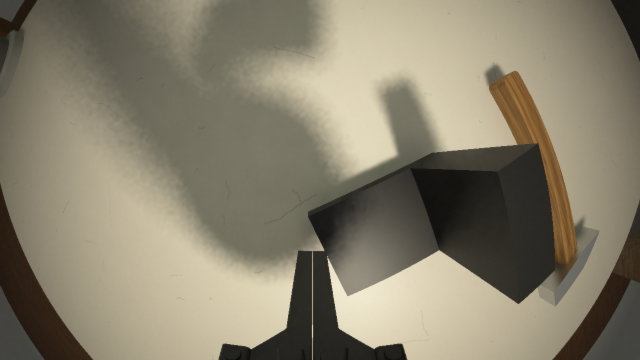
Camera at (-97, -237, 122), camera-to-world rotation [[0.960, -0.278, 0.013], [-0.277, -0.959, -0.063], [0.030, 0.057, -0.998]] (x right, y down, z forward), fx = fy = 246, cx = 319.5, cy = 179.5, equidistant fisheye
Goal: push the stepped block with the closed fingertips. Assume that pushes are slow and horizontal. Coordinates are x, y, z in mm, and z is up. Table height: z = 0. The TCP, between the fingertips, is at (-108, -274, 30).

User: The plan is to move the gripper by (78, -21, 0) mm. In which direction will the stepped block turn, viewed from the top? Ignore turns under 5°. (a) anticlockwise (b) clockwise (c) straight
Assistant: a

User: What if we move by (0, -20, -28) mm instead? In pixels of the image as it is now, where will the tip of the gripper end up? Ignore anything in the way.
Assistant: (322, 276)
